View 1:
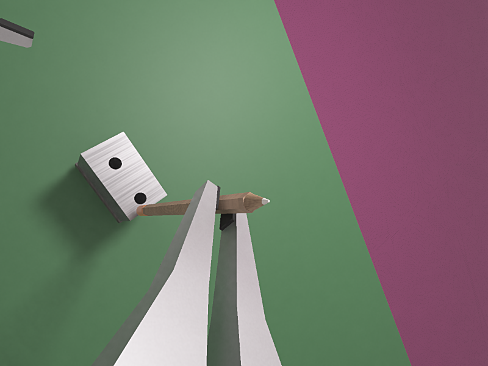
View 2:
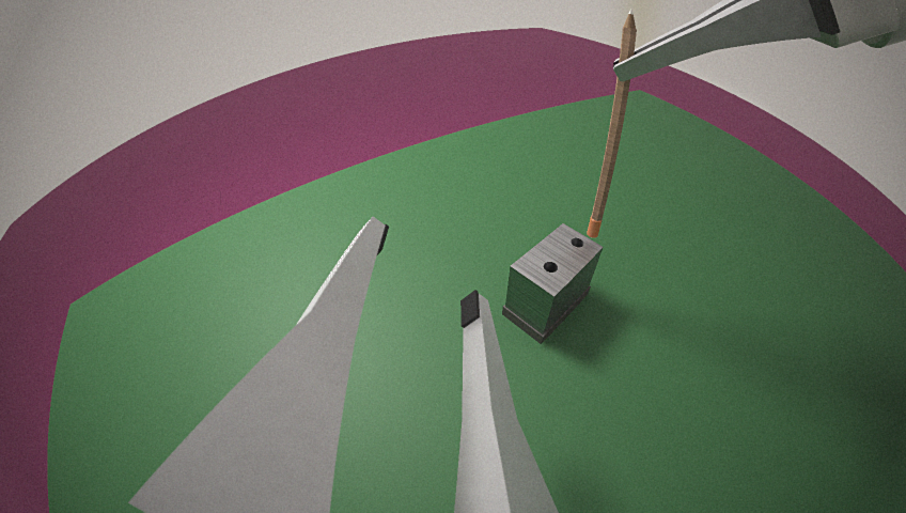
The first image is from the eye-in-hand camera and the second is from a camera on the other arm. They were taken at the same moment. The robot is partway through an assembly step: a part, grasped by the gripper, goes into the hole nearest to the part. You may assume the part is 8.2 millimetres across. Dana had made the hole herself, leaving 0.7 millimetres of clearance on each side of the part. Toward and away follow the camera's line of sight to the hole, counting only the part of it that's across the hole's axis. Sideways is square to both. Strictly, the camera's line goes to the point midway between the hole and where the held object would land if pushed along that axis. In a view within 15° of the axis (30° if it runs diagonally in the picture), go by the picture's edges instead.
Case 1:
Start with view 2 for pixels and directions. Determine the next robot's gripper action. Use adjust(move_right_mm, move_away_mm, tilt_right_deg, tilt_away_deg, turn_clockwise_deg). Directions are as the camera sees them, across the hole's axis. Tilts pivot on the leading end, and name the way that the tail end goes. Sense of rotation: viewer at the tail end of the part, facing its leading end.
adjust(-8.6, -5.0, 2, -4, 0)
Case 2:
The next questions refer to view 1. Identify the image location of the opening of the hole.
(140, 198)
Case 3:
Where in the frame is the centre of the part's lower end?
(141, 210)
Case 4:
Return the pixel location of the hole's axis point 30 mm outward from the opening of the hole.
(150, 195)
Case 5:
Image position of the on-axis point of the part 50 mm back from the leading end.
(165, 208)
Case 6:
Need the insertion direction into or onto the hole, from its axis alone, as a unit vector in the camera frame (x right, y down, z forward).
[-0.53, 0.12, 0.84]
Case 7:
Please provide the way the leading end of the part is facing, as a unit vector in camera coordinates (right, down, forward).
[-0.59, 0.10, 0.80]
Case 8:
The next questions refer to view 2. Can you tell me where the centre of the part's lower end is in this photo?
(592, 235)
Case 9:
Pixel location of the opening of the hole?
(577, 242)
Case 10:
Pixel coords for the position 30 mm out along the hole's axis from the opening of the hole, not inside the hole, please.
(586, 208)
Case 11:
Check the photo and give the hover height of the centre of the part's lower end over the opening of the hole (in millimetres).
6 mm
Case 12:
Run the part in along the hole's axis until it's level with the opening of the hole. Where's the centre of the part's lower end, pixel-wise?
(590, 241)
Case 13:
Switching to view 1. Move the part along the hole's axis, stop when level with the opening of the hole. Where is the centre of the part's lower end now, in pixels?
(139, 211)
